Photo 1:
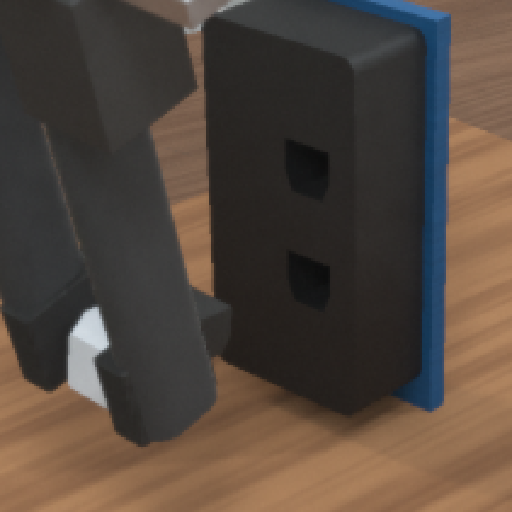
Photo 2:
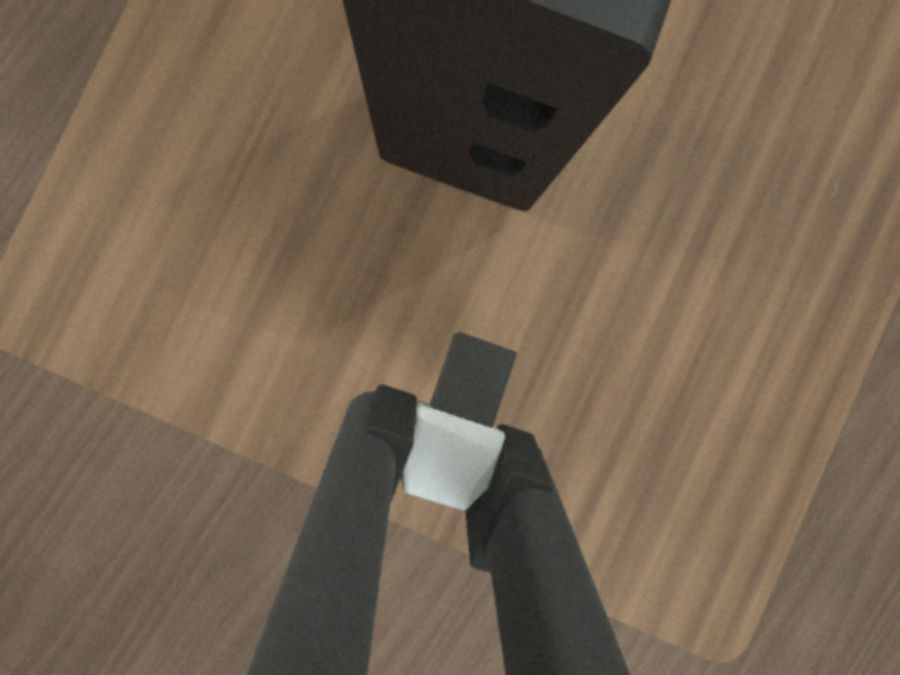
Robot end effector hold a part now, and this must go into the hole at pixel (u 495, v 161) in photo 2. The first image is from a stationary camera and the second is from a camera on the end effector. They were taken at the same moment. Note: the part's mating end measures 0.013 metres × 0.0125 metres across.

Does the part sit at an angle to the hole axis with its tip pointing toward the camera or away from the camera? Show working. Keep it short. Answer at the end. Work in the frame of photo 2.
Tip at (482, 342)
30 mm back along its center line: (438, 474)
If it were straight, that would be at (437, 473)
The difference has a component of 1.8 px toward the camera
At about 1.09 px/mm, that's 1.8 / 1.09 = 1.7 mm
Its back end leans asin(1.7 / 30) = 3° that way, so its tip points away from the camera
So: Away

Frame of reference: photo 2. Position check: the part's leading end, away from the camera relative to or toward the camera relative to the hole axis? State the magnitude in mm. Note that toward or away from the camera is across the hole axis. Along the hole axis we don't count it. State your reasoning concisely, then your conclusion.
Photo 2: tip at (482, 342), hole at (495, 161)
Photo 1: tip at (209, 320), hole at (308, 282)
Let g be the gap along the axis, d the offset away from photo 2's camera, and s the offset to the right in photo 2
s ≈ 10.7 mm
In photo 2 it looks 36.3 mm out along the axis: 0.94 g + 0.34 d - 0.01 s = 36.3
In photo 1 it looks -2.4 mm across the axis (down is positive): 0.83 d + 0.55 s = -2.4
Solving: g = 42.3 mm, d = -10.0 mm
So: Toward, 10.0 mm

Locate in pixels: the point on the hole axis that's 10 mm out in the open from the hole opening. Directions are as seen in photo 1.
(279, 297)

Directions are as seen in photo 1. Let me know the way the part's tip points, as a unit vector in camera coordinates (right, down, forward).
[0.67, -0.33, 0.67]

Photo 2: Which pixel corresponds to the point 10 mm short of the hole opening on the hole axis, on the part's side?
(482, 200)

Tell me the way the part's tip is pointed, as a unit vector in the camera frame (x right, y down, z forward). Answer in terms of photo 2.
[0.32, -0.94, 0.08]

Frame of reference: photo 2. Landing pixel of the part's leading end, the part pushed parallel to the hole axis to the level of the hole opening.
(545, 161)

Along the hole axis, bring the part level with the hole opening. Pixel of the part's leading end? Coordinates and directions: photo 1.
(340, 253)

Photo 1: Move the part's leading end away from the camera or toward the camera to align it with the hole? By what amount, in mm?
Away, 14.4 mm

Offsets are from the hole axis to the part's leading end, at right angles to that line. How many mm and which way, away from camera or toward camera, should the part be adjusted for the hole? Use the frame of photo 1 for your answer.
14.4 mm away from the camera.
